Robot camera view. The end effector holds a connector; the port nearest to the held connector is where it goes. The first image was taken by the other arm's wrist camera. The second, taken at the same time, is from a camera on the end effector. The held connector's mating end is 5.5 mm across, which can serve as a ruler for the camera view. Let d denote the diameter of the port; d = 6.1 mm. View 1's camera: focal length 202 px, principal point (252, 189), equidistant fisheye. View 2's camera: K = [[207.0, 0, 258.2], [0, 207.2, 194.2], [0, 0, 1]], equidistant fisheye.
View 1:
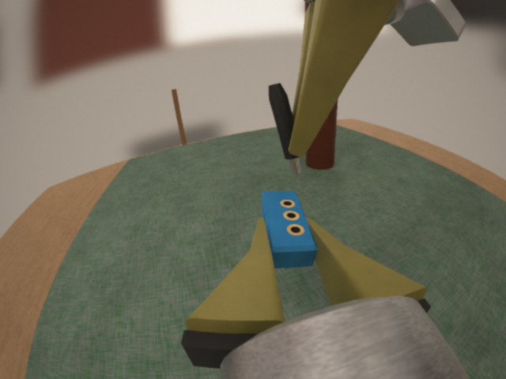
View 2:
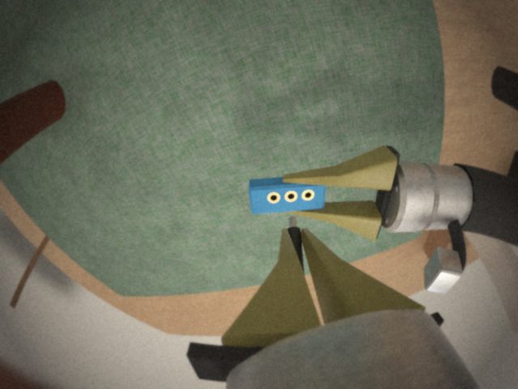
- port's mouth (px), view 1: (291, 215)
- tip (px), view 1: (297, 173)
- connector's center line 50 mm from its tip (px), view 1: (275, 89)
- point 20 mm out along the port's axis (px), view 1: (294, 188)
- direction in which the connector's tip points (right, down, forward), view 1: [0.29, 0.86, 0.42]
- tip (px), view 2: (292, 217)
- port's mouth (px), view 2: (291, 196)
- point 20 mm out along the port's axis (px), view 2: (294, 210)
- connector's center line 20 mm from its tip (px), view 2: (294, 242)
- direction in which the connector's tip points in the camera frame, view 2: [0.03, -0.76, 0.65]
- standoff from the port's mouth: 28.9 mm
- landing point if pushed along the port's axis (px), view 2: (287, 195)
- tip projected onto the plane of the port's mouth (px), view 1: (292, 213)

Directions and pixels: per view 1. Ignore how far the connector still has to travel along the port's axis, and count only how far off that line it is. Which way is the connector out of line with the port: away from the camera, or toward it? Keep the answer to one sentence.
It is out of line away from the camera.

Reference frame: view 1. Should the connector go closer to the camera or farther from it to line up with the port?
Closer

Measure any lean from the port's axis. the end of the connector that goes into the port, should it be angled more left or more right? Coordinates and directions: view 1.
left

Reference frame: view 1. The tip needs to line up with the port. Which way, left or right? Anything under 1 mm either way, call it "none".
none

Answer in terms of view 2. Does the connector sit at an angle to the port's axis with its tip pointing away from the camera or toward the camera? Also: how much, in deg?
toward, 16 degrees

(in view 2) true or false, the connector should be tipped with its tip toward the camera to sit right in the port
false
